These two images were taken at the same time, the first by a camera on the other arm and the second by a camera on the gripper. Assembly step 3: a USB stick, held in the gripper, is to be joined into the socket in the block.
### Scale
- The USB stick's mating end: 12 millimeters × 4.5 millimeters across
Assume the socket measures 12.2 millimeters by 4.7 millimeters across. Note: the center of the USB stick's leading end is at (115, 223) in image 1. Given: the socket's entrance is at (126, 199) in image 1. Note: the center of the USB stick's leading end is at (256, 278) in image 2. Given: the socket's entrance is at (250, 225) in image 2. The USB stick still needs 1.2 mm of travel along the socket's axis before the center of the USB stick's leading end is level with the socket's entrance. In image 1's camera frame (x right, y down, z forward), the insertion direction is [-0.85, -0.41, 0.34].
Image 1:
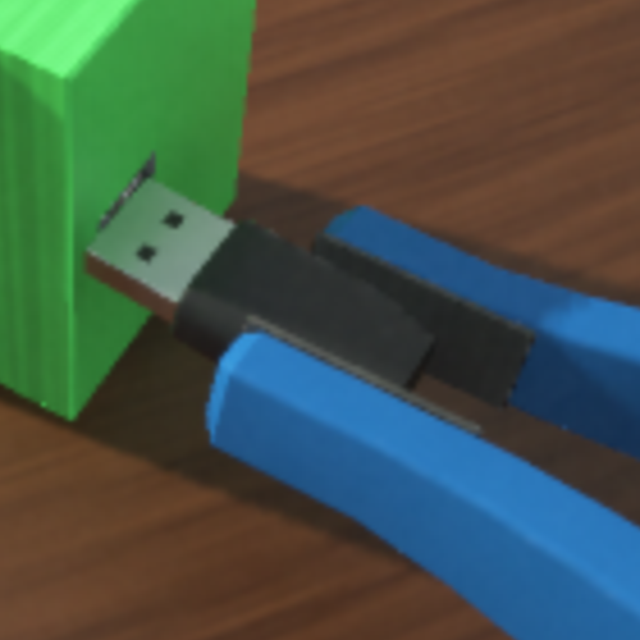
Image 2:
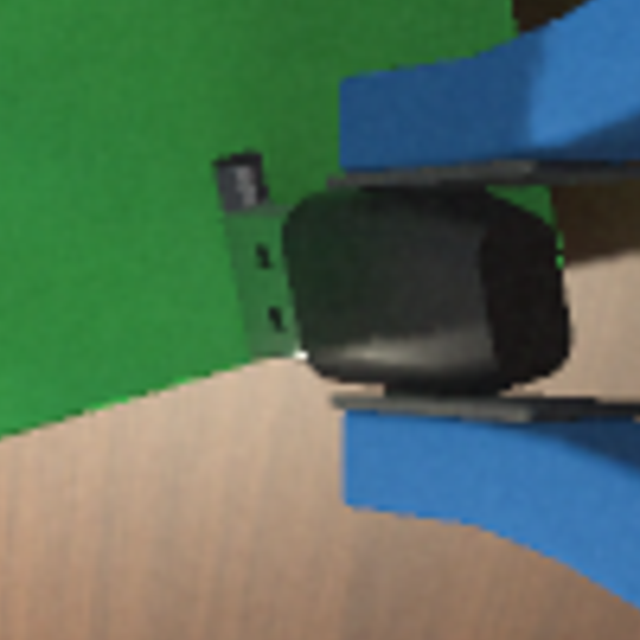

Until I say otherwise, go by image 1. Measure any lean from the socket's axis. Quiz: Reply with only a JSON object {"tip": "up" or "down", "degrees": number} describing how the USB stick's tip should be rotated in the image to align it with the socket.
{"tip": "down", "degrees": 3}
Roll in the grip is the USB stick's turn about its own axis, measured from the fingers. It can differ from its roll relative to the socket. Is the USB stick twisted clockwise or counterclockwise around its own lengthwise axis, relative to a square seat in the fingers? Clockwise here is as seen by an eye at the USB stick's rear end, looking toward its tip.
counterclockwise
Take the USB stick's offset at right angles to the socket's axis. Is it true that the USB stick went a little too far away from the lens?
No
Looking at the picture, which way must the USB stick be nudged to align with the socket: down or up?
Up
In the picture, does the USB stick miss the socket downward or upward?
It misses downward in the picture.
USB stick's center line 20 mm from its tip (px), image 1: (273, 313)
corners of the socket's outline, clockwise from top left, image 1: (155, 149), (154, 176), (97, 250), (97, 224)
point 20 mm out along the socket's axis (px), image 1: (287, 277)
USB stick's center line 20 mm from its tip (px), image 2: (393, 288)
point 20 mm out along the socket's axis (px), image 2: (380, 217)
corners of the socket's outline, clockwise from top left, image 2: (211, 159), (259, 148), (289, 289), (242, 302)
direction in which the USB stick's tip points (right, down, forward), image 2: [-0.54, -0.05, 0.84]
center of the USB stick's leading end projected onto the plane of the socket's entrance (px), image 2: (249, 278)
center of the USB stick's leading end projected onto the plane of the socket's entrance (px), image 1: (106, 219)
